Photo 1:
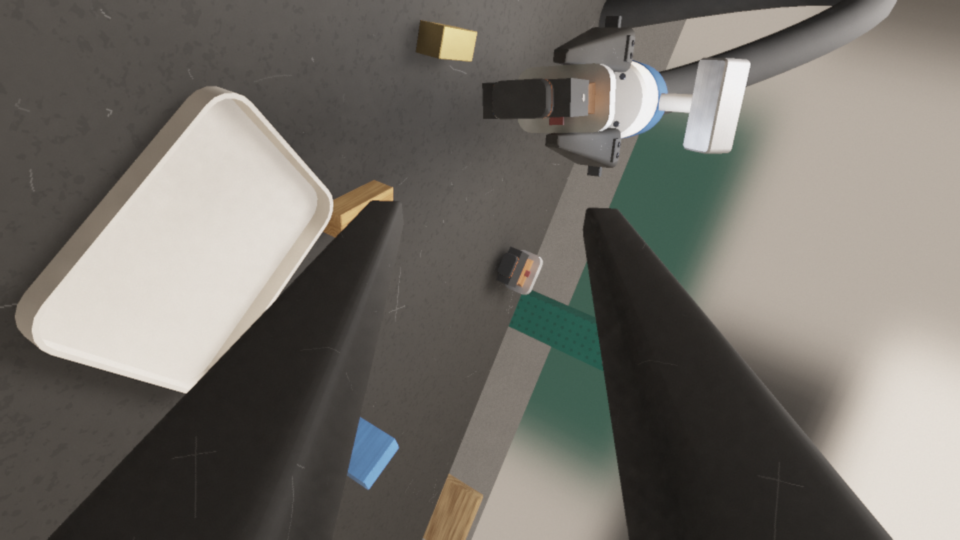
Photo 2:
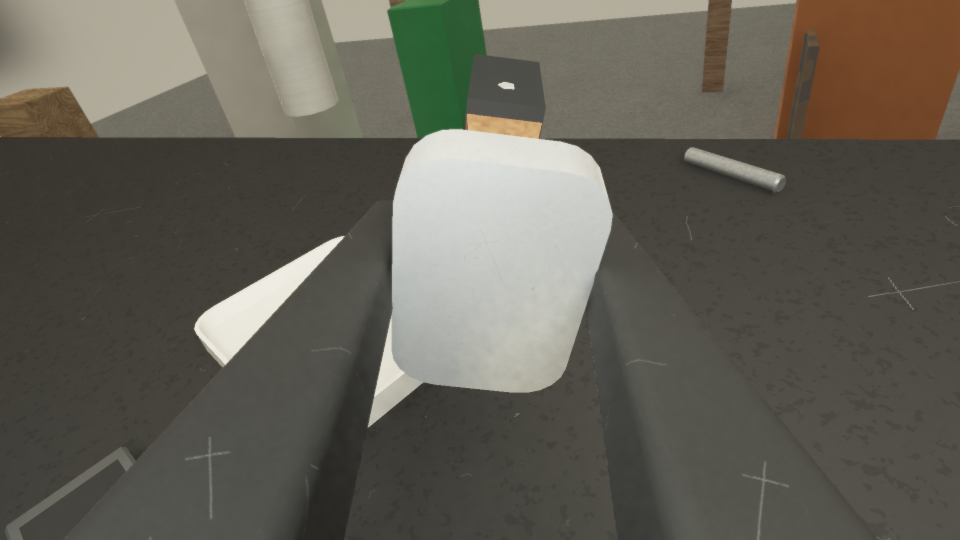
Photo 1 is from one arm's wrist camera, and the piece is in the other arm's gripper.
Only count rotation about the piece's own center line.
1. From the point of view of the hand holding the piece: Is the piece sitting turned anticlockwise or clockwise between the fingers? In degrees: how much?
5° clockwise
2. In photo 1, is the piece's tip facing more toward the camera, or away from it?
toward
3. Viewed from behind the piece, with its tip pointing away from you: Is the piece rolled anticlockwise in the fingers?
no
